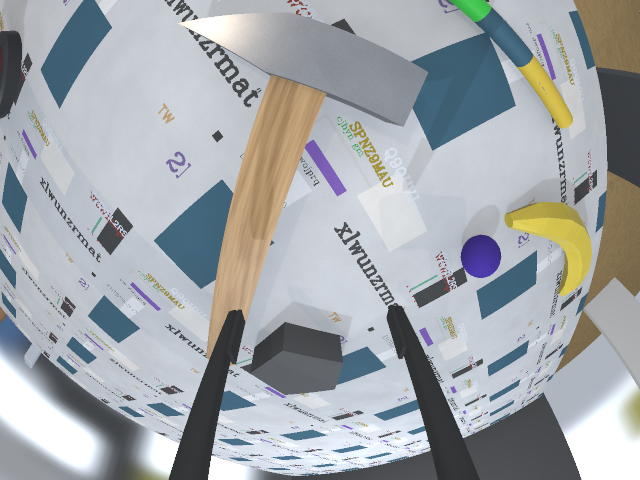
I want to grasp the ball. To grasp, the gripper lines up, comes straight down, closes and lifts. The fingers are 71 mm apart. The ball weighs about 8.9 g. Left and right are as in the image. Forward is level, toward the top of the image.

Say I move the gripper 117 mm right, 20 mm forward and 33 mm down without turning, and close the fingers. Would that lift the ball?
No.
